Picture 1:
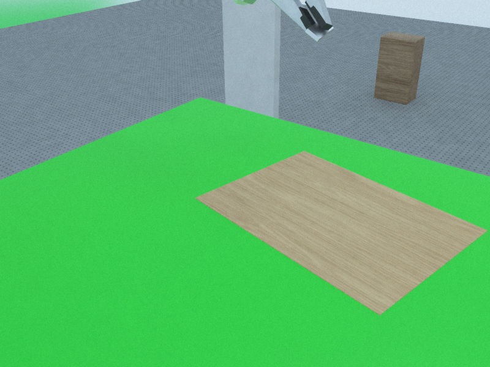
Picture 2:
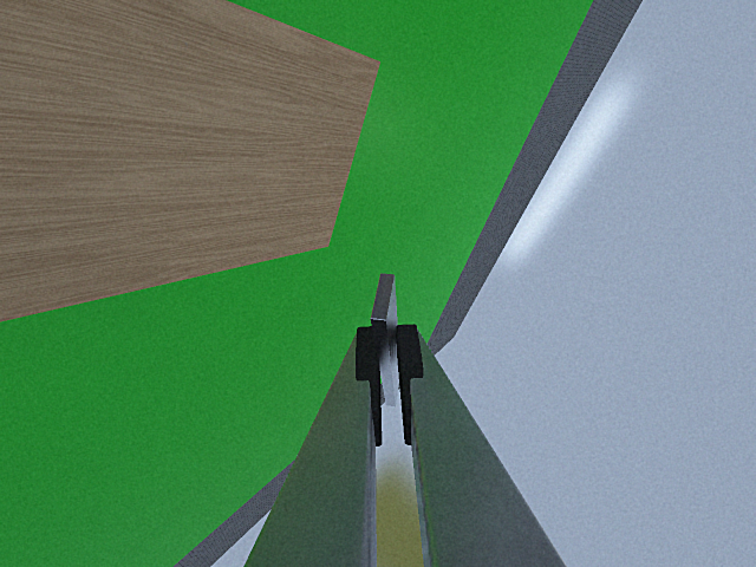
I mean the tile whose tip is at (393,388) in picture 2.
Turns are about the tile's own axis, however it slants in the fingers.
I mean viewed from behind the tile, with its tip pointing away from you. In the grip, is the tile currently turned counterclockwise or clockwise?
clockwise

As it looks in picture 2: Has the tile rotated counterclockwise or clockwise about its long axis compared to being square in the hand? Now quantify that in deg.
clockwise, 12°

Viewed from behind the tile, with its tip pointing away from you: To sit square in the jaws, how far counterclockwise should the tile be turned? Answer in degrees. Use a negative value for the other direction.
12
